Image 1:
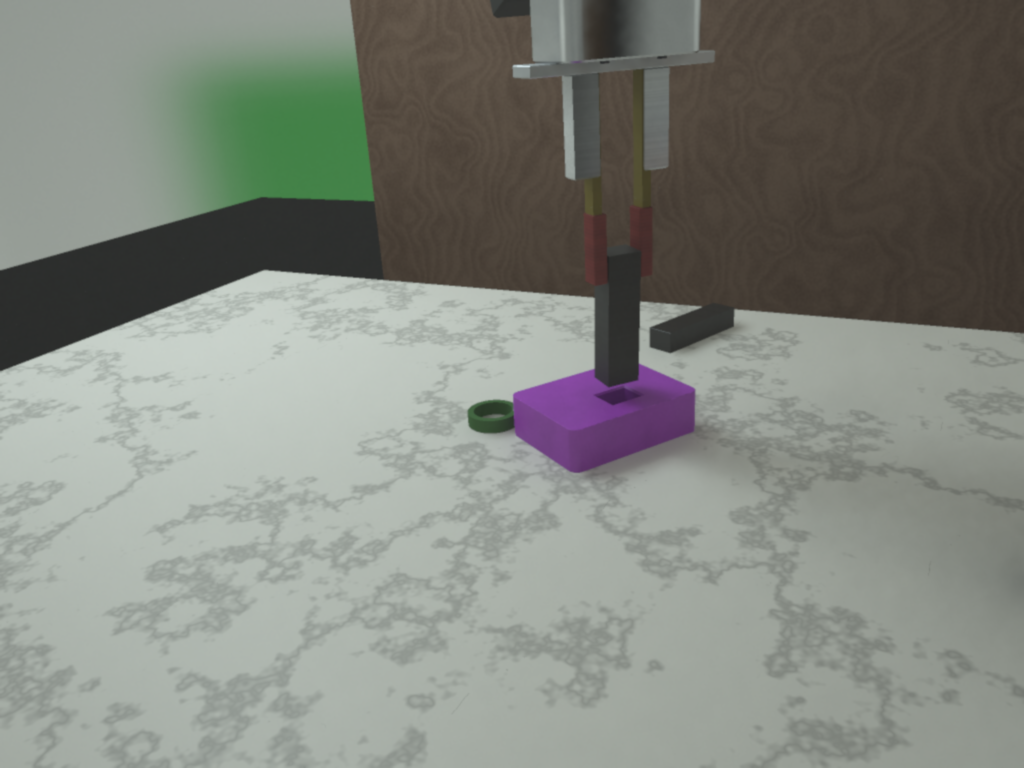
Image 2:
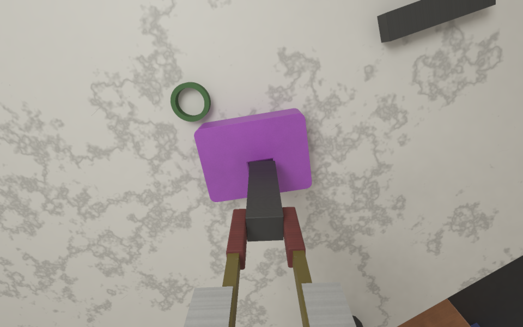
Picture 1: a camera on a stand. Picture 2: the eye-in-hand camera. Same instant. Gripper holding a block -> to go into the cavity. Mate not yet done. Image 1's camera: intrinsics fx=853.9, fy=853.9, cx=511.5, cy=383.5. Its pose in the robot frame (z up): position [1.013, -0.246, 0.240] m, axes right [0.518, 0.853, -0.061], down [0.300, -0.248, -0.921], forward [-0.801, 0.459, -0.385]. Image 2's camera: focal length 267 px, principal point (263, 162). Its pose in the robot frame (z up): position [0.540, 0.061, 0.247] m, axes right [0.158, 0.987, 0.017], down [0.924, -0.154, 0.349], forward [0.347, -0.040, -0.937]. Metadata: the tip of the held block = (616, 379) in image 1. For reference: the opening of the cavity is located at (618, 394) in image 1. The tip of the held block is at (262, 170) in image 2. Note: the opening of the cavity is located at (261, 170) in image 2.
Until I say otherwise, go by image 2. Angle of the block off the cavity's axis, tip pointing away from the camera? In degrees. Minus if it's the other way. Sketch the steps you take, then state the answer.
Tip at (262, 170)
50 mm back along its center line: (263, 200)
If it were straight, that would be at (263, 197)
The difference has a component of 2.9 px away from the camera
At about 1.31 px/mm, that's 2.9 / 1.31 = 2.2 mm
Its tail end leans asin(2.2 / 50) = 3° that way, so its tip points towards the camera
So: -3
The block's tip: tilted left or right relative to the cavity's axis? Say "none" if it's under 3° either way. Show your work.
Tip at (262, 170)
50 mm back along its center line: (263, 200)
If it were straight, that would be at (263, 197)
The difference has a component of 0.1 px left
At about 1.47 px/mm, that's 0.1 / 1.47 = 0.1 mm
Its tail end leans asin(0.1 / 50) = 0° that way
So: none
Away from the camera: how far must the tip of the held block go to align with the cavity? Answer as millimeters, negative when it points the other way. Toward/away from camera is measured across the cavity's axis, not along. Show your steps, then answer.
Image 2: tip at (262, 170), cavity at (261, 170)
Image 1: tip at (616, 379), cavity at (618, 394)
Let g be the gap along the axis, d the offset away from image 2's camera, and s the offset to the right in image 2
s ≈ 0.8 mm
In image 2 it looks -0.2 mm out along the axis: 0.38 g + 0.93 d = -0.2
In image 1 it looks 9.7 mm out along the axis: 0.92 g - 0.35 d + 0.2 s = 9.7
Solving: g = 8.9 mm, d = -3.9 mm
So: 3.9
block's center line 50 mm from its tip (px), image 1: (617, 302)
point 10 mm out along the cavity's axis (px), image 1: (618, 379)
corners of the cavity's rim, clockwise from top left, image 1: (595, 395), (624, 386), (642, 394), (613, 404)
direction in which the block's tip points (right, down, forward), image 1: [0.04, 0.91, 0.42]
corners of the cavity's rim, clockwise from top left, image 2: (247, 162), (272, 158), (275, 177), (251, 181)
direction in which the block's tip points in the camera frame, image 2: [-0.02, -0.39, 0.92]
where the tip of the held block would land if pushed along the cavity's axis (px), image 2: (262, 166)
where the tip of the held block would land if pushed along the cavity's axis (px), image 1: (616, 392)
